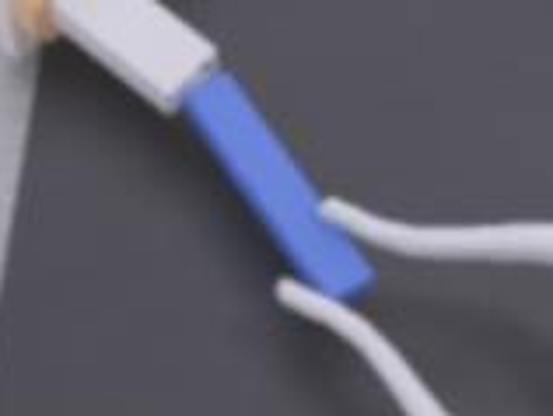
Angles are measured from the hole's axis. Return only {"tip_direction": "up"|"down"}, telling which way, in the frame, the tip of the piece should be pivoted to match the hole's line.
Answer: {"tip_direction": "down"}
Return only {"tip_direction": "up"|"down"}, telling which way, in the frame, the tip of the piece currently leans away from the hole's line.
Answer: {"tip_direction": "up"}
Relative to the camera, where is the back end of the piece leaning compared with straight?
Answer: Toward the camera
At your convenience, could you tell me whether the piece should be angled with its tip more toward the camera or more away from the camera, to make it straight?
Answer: Toward
